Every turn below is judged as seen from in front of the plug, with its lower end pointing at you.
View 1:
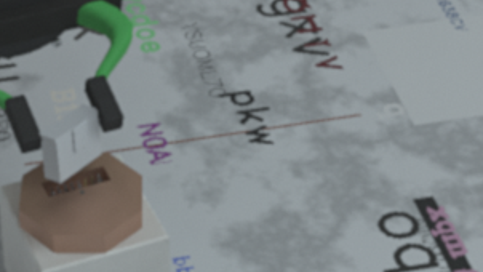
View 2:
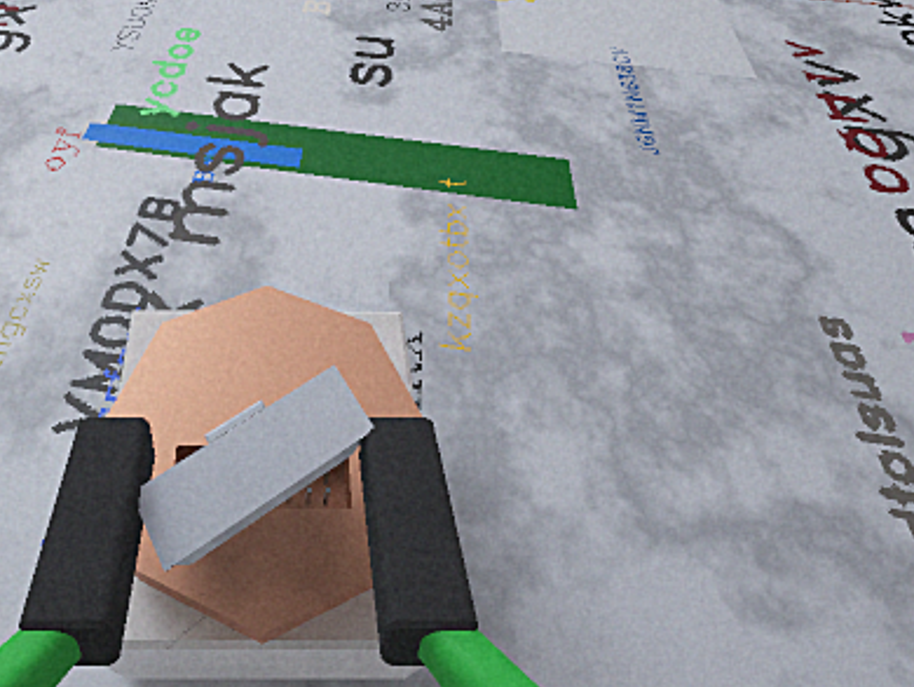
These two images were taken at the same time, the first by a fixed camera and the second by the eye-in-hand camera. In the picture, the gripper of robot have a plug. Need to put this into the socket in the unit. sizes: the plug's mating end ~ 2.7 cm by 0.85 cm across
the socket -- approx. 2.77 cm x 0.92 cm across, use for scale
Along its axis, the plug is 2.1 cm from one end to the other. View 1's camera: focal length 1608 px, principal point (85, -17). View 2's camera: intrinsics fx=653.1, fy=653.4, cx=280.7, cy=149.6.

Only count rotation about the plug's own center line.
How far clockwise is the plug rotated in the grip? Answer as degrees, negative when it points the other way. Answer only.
31
